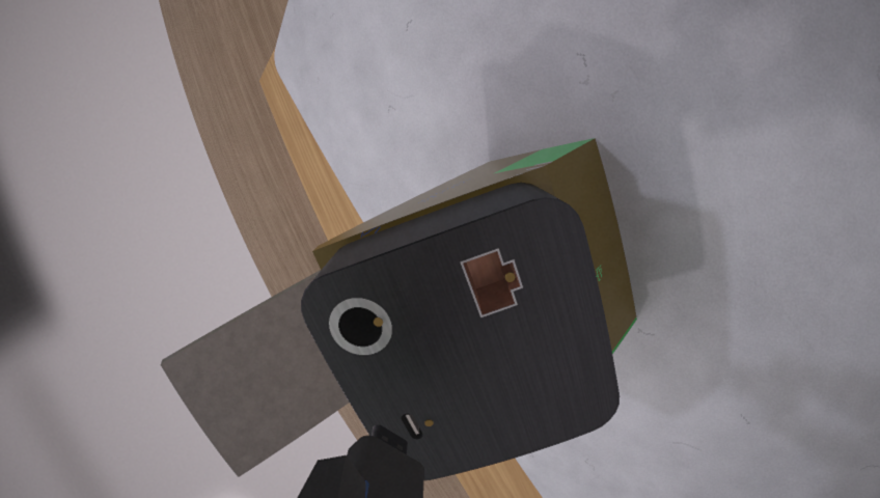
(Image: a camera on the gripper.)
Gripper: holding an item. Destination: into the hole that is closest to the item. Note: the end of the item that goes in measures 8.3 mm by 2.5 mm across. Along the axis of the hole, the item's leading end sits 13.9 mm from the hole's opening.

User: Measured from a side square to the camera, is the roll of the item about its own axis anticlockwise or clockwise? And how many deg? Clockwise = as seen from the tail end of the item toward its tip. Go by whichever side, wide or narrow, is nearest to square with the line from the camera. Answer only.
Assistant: 30 deg clockwise
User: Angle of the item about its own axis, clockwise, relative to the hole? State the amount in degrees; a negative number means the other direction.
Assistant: -30
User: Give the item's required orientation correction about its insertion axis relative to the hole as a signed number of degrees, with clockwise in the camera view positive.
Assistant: 30°
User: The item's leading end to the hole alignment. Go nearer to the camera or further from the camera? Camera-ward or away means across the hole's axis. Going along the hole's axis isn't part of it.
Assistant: Further
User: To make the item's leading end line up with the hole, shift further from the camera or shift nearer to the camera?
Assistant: Further
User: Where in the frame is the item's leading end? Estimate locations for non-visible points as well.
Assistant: (390, 435)
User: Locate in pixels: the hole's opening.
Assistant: (412, 426)
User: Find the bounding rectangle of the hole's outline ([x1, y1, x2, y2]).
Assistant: [401, 413, 422, 439]
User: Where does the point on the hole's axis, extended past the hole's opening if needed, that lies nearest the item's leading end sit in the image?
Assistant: (408, 467)
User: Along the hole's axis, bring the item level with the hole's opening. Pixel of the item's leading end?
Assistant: (396, 395)
